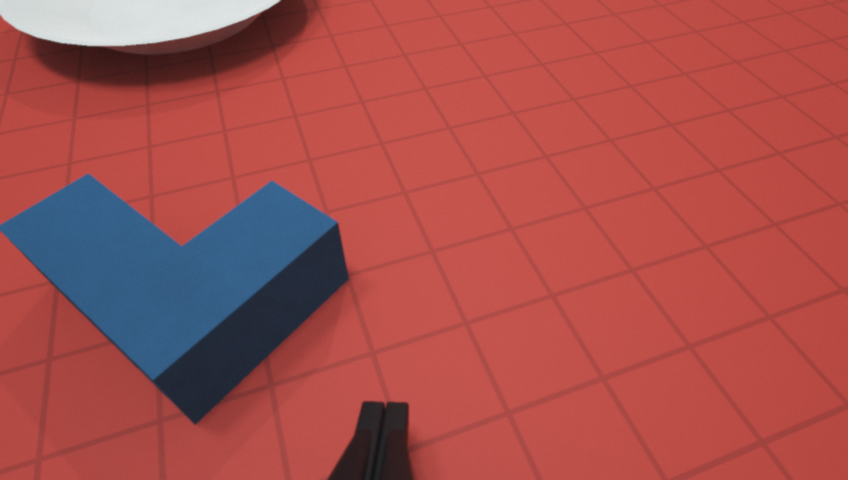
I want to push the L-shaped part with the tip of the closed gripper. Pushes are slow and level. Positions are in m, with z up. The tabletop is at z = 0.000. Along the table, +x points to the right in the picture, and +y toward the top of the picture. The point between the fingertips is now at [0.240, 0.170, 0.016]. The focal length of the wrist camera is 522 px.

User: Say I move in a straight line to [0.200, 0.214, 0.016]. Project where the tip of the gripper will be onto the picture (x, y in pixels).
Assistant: [251, 267]

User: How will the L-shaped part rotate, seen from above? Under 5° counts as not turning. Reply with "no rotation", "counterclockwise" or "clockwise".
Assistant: counterclockwise
